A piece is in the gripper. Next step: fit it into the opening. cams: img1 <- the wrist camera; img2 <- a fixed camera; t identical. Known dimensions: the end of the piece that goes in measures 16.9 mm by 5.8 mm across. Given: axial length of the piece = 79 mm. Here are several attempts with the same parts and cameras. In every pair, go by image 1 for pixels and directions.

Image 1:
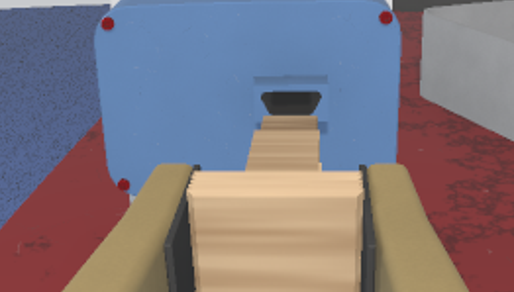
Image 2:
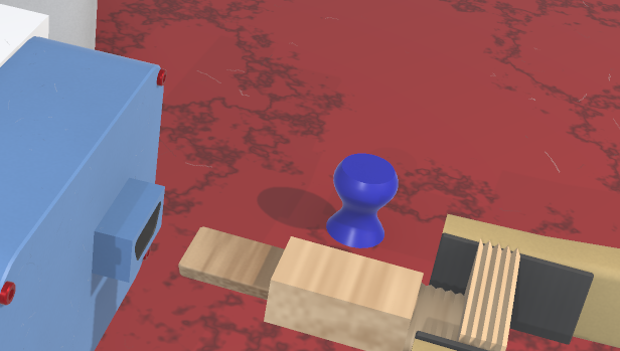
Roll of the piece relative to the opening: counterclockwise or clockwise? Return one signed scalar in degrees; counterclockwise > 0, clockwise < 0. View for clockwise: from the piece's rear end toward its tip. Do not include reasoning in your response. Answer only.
0.0

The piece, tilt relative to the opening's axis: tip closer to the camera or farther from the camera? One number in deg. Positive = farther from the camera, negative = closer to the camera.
0.1

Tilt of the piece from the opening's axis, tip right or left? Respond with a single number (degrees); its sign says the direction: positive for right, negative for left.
2.5
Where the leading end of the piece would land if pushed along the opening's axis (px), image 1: [290, 111]
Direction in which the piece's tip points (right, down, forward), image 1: [0.00, -0.43, 0.90]

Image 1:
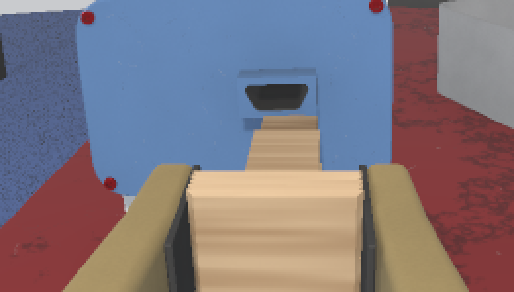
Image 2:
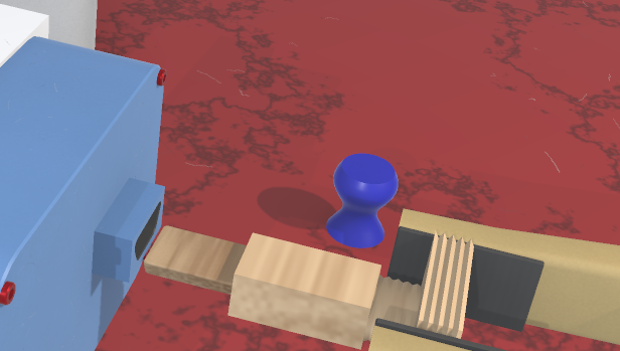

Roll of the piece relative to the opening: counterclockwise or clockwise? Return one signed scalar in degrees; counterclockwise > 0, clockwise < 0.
-1.5

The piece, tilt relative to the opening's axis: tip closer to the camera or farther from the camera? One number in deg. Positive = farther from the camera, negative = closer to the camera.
0.0

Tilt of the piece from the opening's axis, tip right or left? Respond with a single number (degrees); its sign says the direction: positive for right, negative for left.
0.0
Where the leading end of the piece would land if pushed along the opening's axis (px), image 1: [290, 122]
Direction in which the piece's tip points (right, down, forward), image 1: [0.00, -0.43, 0.90]
